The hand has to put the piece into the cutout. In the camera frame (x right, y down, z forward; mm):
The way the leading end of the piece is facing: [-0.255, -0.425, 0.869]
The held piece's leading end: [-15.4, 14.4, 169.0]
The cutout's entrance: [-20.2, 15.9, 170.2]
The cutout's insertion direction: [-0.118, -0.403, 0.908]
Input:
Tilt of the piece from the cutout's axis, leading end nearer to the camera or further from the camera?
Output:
nearer

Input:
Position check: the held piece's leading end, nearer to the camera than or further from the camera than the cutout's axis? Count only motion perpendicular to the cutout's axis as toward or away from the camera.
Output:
nearer

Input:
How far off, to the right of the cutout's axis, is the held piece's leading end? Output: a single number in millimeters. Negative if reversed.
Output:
+4.7

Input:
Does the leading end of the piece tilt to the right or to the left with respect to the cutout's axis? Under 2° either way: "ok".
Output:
left
